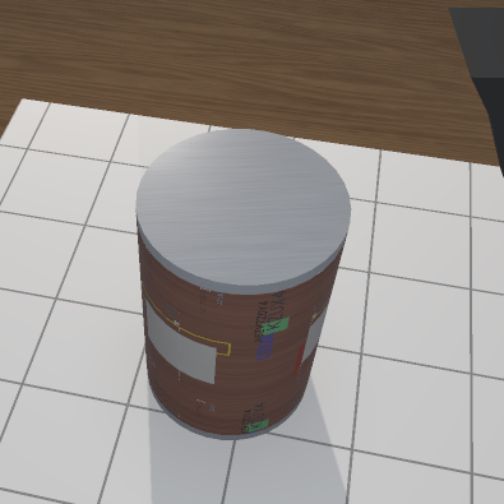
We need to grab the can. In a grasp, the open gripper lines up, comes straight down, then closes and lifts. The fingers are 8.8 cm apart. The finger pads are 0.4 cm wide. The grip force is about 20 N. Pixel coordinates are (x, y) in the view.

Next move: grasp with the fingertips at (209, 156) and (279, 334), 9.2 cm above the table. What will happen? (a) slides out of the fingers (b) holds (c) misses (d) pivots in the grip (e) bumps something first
b
